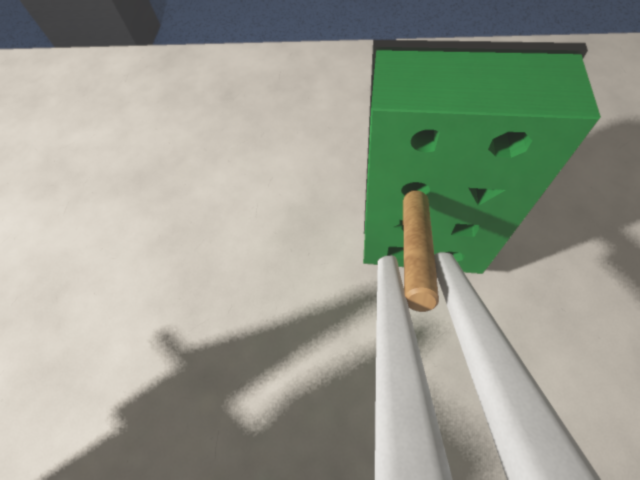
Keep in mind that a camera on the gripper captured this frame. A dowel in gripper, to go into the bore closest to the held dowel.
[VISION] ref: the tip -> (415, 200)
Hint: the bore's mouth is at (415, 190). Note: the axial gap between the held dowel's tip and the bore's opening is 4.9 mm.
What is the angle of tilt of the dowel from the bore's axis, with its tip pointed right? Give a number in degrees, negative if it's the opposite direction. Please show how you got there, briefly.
Tip at (415, 200)
50 mm back along its center line: (420, 276)
If it were straight, that would be at (414, 310)
The difference has a component of 4.7 px right
At about 2.91 px/mm, that's 4.7 / 2.91 = 1.6 mm
Its rear end leans asin(1.6 / 50) = 2° that way, so its tip points left
=> -2
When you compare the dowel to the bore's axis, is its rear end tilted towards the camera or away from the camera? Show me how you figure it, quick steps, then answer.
If it were straight, the dowel would be seen about 56° from end-on
It's seen about 31° from end-on
Its rear end leans 56 - 31 = 25° towards the camera, so its tip points away from the camera
=> Towards
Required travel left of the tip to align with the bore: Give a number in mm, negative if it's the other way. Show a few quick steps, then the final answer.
Tip at (415, 200), bore at (415, 190)
Gap along the axis ≈ 4.9 mm
Pushed straight in, it lands at (415, 191)
Its miss has a component of 0.5 px right
Scale that way ≈ 2.31 px/mm
Offset = 0.5 / 2.31 = 0.2 mm
=> 0.2
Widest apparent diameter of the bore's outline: 29 px
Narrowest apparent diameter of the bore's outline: 16 px
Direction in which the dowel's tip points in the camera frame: [0.17, -0.57, 0.80]
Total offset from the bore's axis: 0.5 mm
